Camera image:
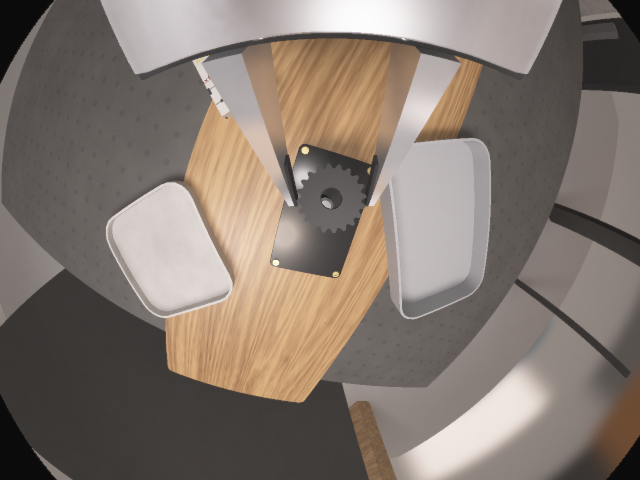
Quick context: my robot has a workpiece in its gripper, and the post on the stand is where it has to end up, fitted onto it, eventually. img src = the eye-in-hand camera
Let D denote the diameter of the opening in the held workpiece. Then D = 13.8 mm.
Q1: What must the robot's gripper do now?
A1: Tilt the workpiece's tail end 9.7° to the right and 9.8° toward the bottom of the picture, pivoting on its leading end. Move the workpiece 0.06 cm to the left and 1.13 cm toward the bottom of the picture. Then push it straight on.
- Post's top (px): (325, 206)
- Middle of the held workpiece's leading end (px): (331, 198)
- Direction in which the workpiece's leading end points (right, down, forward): [0.00, -0.20, 0.98]

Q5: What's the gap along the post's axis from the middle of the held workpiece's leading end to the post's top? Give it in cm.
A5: Can't tell exactly at this size: roughly 1.20 to 3.00 cm. A closer look would help.
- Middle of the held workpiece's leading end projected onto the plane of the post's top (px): (325, 192)
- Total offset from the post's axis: 1.13 cm
